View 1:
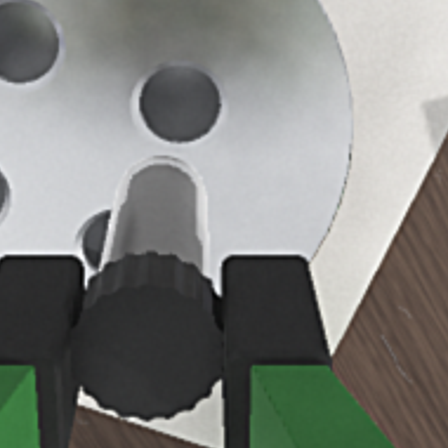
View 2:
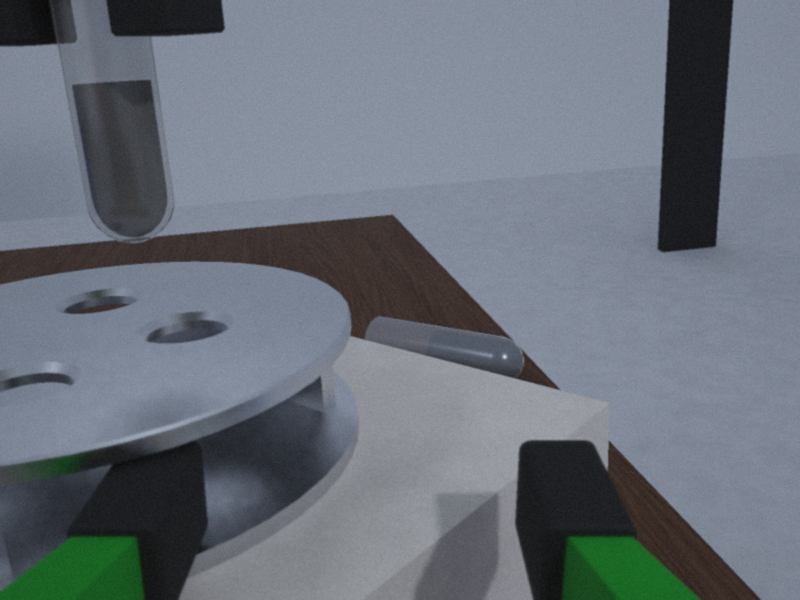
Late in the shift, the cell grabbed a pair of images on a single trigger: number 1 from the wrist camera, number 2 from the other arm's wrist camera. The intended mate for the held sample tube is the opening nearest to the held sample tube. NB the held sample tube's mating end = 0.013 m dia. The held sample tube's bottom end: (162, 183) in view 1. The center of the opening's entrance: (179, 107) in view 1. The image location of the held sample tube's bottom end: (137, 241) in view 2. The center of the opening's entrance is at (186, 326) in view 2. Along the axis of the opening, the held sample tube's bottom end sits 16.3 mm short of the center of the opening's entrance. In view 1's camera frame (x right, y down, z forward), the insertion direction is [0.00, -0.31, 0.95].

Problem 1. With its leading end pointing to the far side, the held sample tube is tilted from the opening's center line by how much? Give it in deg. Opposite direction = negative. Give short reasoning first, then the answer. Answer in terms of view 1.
If it were straight, the held sample tube would be seen about 24° from end-on
It's seen about 24° from end-on
Its back end leans 24 - 24 = 0°
So: 0
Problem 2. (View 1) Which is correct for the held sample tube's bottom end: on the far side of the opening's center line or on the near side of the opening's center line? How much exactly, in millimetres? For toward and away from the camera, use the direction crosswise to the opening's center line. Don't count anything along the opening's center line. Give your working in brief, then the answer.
View 1: leading end at (162, 183), opening at (179, 107)
View 2: leading end at (137, 241), opening at (186, 326)
Let g be the gap along the axis, d the offset away from view 1's camera, and s the offset to the right in view 1
s ≈ -1.7 mm
In view 1 it looks 11.3 mm out along the axis: 0.32 g + 0.95 d + 0.02 s = 11.3
In view 2 it looks 14.3 mm out along the axis: 0.95 g - 0.24 d - 0.2 s = 14.3
Solving: g = 16.3 mm, d = 6.4 mm
So: 6.4 mm to the far side
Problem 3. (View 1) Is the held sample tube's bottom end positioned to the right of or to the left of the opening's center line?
left
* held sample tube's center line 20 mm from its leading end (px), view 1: (156, 247)
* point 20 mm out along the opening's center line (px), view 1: (177, 152)
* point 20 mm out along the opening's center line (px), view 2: (169, 209)
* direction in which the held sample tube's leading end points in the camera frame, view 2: [0.05, 0.95, 0.30]
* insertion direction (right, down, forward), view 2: [0.05, 0.95, 0.30]
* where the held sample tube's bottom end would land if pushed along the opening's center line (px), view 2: (153, 338)
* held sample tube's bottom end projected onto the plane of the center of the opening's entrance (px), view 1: (166, 143)
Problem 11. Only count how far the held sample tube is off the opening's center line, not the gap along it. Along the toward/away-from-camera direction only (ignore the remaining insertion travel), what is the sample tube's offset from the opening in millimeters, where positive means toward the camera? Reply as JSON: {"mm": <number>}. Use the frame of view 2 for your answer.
{"mm": 3.7}
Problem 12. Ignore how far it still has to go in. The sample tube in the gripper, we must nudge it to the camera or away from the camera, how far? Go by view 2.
Away from the camera, 3.7 mm.
